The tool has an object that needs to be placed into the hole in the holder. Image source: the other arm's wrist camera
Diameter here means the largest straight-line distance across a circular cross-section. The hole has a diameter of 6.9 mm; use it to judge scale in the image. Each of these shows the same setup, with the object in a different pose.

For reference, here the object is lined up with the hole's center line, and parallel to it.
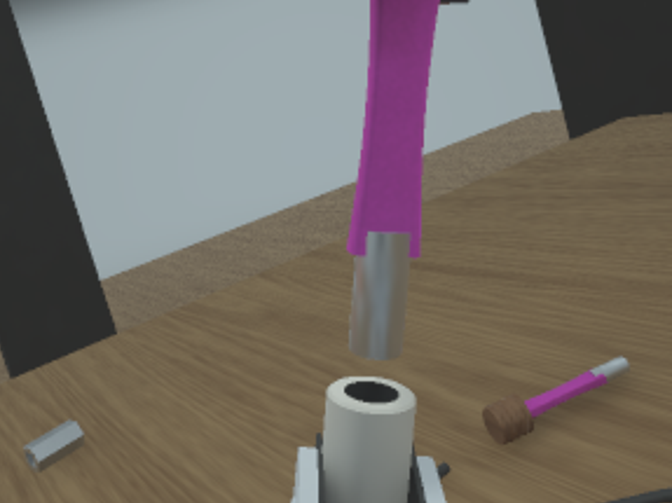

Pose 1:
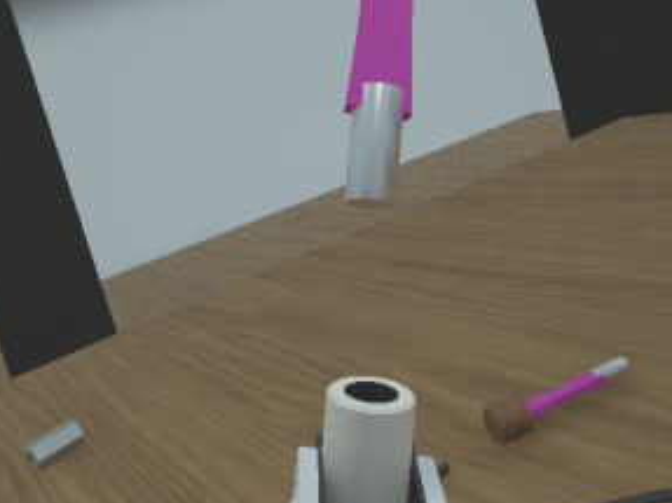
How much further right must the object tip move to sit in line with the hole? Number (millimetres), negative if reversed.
2.1

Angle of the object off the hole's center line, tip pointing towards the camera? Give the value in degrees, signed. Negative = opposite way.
21

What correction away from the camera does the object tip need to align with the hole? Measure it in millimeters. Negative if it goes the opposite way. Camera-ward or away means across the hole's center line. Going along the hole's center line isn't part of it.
-5.0
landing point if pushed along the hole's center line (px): (356, 375)

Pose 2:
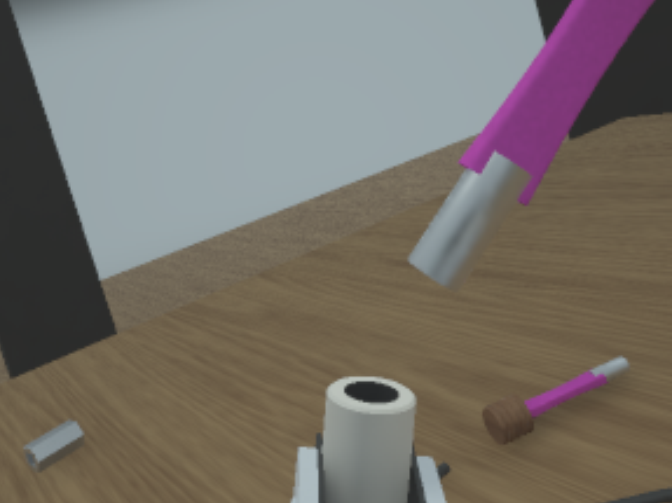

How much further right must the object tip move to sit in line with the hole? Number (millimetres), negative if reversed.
-5.9

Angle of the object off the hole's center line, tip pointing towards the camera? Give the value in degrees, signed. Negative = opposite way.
7

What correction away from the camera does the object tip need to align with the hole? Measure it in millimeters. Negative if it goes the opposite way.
6.7
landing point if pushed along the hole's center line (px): (419, 420)

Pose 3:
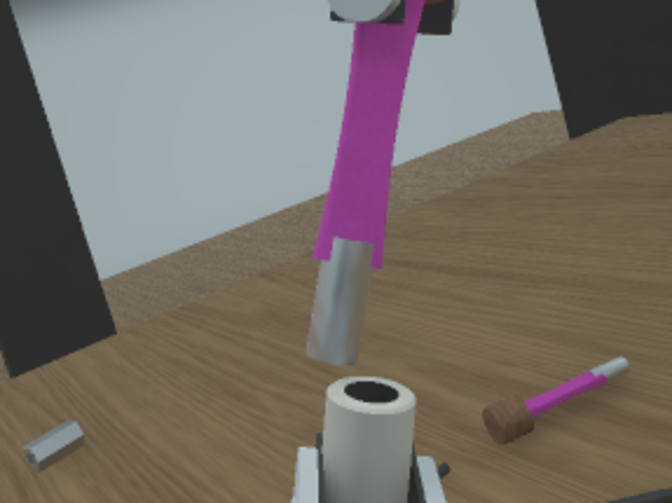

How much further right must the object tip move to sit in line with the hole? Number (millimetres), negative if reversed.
5.3

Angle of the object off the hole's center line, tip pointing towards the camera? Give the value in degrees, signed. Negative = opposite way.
10

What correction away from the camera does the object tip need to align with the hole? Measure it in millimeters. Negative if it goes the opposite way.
-2.5
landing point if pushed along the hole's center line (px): (329, 380)

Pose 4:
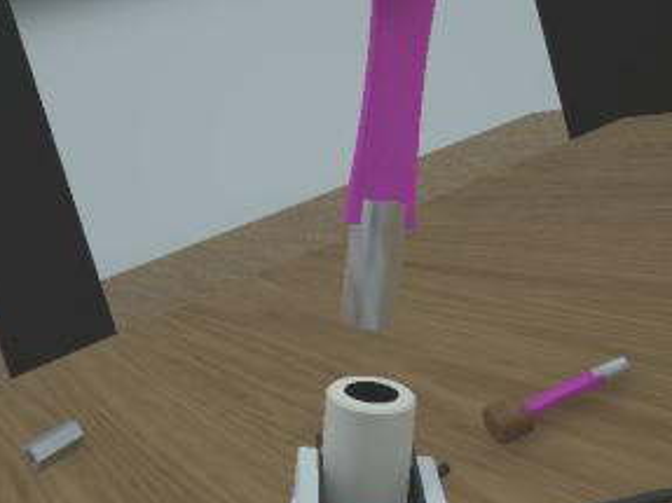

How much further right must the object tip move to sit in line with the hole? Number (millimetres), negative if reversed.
1.2

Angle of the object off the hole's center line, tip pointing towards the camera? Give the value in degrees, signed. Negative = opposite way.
3

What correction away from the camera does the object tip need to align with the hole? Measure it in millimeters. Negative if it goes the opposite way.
-0.4
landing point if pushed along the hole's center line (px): (361, 389)

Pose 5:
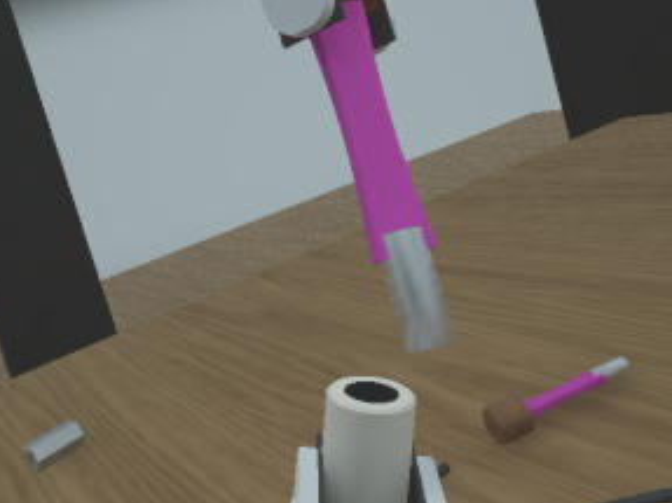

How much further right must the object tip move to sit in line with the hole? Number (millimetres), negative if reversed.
-7.0

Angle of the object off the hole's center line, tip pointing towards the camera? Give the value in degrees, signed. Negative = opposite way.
17

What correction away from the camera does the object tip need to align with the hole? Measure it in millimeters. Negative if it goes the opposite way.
-6.0
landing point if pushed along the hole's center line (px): (429, 381)

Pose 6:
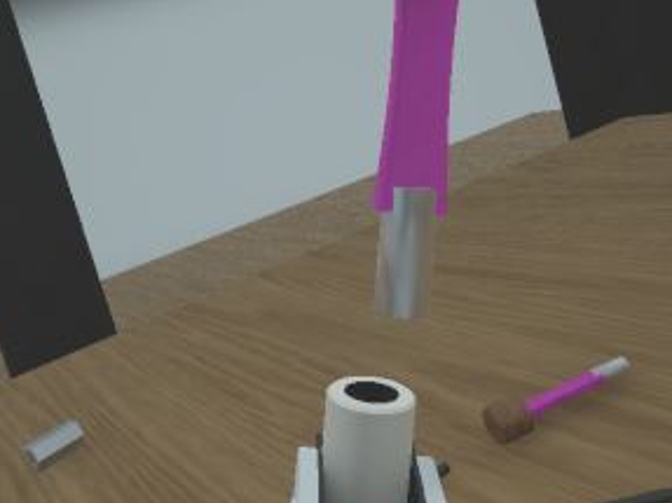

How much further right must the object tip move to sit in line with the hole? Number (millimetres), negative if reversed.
-2.7

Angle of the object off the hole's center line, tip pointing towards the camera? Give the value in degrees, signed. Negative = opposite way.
2

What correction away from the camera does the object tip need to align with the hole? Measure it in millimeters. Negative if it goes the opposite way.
1.0
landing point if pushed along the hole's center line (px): (393, 397)

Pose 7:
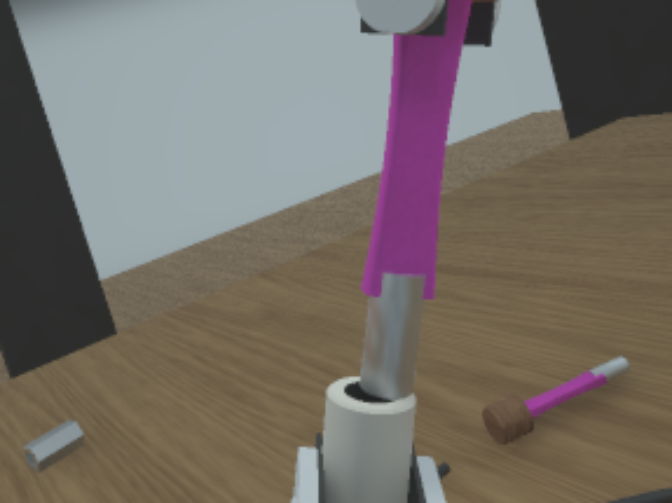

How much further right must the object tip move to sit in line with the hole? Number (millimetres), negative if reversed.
-1.7

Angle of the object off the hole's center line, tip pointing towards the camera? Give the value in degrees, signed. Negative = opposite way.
-1

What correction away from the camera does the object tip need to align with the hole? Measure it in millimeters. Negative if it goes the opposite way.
-0.9
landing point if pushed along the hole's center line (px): (385, 390)
